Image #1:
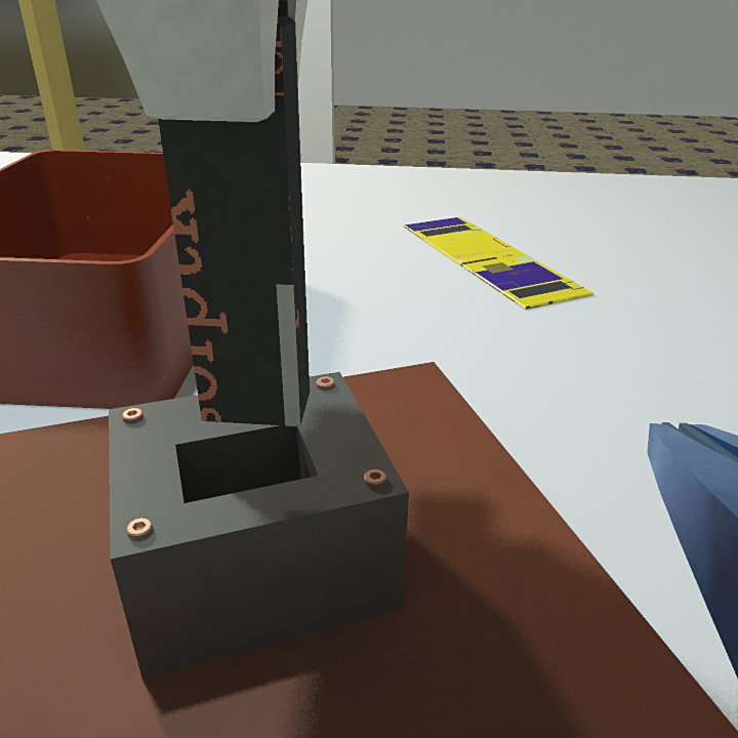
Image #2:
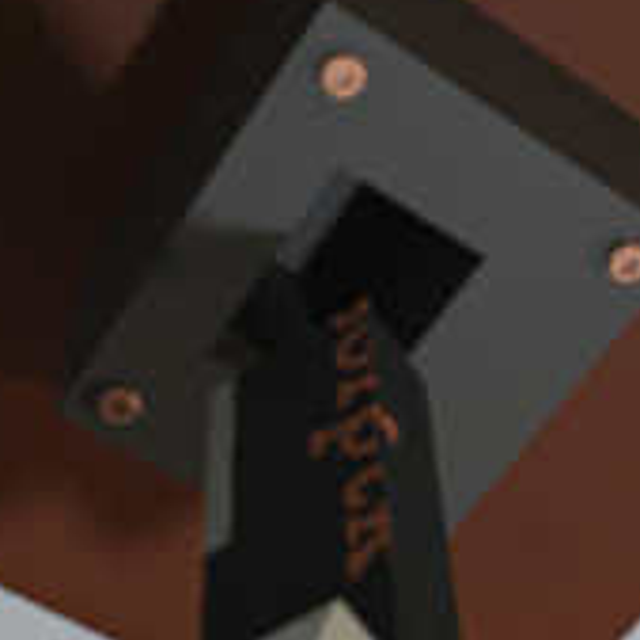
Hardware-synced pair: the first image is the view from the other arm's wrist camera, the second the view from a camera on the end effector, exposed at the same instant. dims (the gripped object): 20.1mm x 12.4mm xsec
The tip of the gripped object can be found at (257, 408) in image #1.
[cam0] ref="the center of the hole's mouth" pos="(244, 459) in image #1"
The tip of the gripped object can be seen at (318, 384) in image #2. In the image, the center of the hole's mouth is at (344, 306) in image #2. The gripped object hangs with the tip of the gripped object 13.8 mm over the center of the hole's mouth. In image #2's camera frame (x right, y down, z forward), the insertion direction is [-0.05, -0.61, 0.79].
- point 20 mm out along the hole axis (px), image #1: (236, 382)
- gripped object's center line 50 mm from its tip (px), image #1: (236, 165)
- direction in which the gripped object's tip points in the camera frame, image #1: [-0.01, 0.85, 0.52]
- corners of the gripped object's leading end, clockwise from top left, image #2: (220, 389), (362, 304), (416, 378), (276, 459)
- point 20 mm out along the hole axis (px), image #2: (350, 395)
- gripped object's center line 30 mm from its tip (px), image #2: (326, 543)
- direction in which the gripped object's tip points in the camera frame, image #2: [-0.05, -0.61, 0.79]
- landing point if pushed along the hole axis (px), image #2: (315, 323)
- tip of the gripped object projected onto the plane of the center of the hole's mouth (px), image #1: (262, 460)

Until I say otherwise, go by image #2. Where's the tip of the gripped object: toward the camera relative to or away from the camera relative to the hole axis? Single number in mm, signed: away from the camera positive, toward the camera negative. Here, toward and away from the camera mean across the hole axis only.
2.0

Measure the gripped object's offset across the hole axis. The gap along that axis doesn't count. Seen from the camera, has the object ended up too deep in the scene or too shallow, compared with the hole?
Too deep

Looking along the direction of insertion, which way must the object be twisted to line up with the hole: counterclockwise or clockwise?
counterclockwise

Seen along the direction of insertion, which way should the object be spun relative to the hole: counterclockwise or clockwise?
It should be spun counterclockwise.

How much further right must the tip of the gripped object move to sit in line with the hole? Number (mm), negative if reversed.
3.4

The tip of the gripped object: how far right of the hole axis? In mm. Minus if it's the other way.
-3.4

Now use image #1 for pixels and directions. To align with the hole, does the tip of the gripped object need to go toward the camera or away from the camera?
away

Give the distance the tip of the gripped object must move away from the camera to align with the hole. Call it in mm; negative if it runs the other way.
1.1
